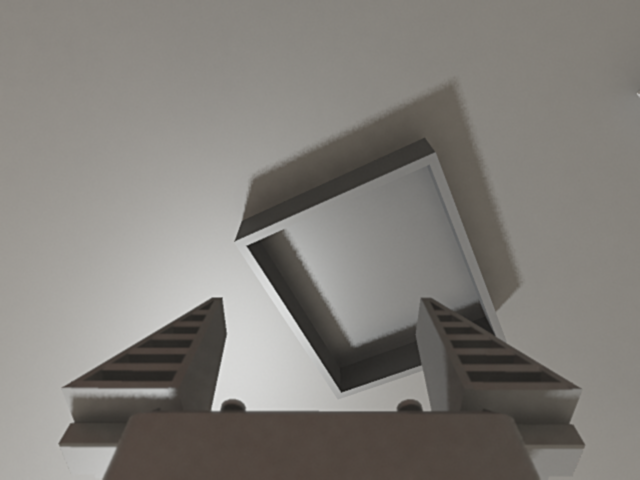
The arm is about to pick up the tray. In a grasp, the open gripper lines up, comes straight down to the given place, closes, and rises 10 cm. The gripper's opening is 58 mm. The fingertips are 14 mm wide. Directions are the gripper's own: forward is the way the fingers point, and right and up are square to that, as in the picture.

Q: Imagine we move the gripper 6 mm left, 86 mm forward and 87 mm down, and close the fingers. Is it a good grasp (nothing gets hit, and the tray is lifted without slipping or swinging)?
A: Yes.

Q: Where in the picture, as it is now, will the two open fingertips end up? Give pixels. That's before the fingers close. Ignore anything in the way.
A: [259, 343] and [362, 343]

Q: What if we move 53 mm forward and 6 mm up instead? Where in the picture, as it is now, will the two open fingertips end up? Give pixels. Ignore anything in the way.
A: [248, 221] and [394, 221]

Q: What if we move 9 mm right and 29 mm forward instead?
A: [266, 265] and [428, 265]

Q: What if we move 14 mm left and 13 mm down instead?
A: [184, 348] and [368, 348]

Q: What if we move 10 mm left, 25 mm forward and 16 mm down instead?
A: [214, 307] and [372, 307]
